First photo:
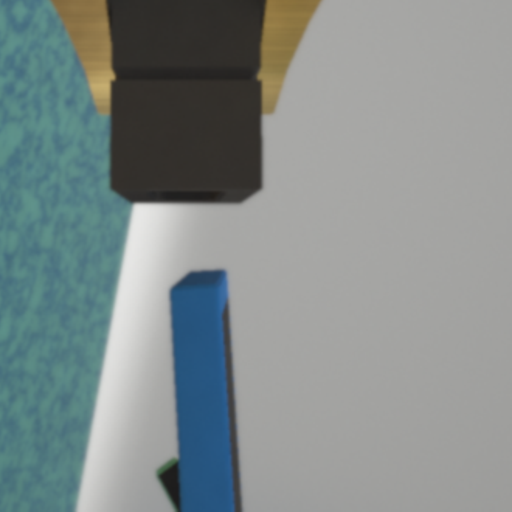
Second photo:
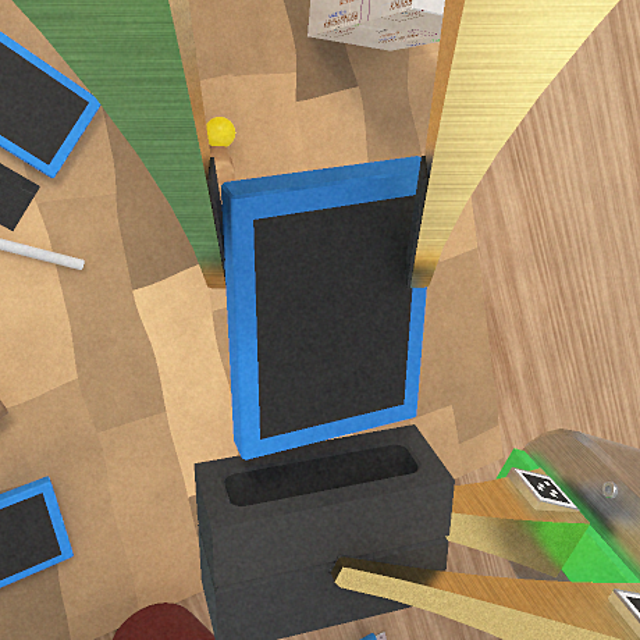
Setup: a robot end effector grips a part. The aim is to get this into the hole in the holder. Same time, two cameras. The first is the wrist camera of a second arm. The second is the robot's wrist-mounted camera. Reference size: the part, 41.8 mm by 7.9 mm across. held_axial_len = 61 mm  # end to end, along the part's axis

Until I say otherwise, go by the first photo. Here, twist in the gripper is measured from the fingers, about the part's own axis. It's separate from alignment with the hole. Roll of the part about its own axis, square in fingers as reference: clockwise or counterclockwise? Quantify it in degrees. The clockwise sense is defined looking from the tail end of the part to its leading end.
22 degrees counterclockwise
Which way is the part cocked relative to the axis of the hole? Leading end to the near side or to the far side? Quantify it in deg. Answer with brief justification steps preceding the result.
Leading end at (201, 276)
30 mm back along its center line: (212, 453)
If it were straight, that would be at (201, 454)
The difference has a component of 0.9 px to the far side
At about 1.37 px/mm, that's 0.9 / 1.37 = 0.7 mm
Its tail end leans asin(0.7 / 30) = 1° that way, so its leading end points to the near side
Answer: 1 degree to the near side
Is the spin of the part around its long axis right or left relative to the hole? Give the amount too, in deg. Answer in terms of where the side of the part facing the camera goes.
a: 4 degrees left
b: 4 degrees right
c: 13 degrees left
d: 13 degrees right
a
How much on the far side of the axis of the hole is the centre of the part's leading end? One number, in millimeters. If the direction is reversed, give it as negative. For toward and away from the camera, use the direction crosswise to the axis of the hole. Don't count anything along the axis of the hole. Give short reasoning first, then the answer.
The first photo: leading end at (201, 276), hole at (186, 197)
The second photo: leading end at (327, 428), hole at (322, 471)
Let g be the gap along the axis, d the offset away from the first photo's camera, and s the offset to the right in the first photo
s ≈ 2.7 mm
In the first photo it looks 13.9 mm out along the axis: 1.0 g + 0.05 d = 13.9
In the second photo it looks 0.8 mm across the axis (right is positive): -0.95 d + 0.32 s = 0.8
Solving: g = 13.9 mm, d = 0.1 mm
Answer: 0.1
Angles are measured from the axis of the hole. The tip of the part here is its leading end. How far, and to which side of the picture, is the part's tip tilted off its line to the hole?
3° to the left
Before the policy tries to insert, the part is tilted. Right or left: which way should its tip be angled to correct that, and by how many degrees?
Right, 3 degrees
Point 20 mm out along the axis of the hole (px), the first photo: (186, 311)
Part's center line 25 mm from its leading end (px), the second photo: (328, 334)
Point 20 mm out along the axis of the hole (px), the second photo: (323, 399)
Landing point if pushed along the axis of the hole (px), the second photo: (326, 478)
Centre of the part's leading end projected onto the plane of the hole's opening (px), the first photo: (201, 197)
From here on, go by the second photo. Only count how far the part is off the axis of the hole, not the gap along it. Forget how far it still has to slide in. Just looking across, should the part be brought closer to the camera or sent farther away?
farther away
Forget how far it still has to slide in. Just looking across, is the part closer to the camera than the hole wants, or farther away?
closer
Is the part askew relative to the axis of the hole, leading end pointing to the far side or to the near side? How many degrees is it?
4 degrees to the far side
